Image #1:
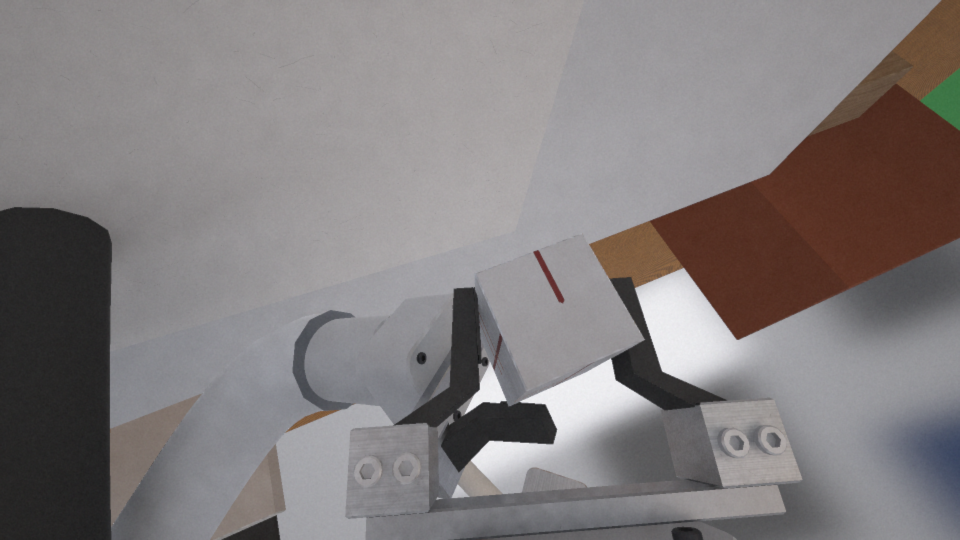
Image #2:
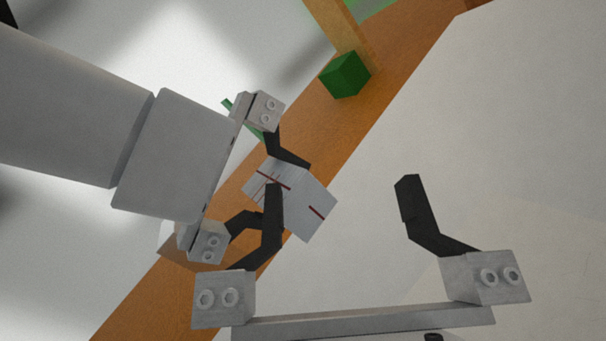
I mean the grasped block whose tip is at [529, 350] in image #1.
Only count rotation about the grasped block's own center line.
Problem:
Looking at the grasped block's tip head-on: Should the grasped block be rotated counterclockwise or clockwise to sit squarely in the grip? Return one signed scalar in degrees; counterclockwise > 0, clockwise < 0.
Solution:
18

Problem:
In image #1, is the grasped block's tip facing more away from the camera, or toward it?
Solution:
away

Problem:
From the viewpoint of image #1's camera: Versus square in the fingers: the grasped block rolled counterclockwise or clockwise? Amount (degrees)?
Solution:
counterclockwise, 18°
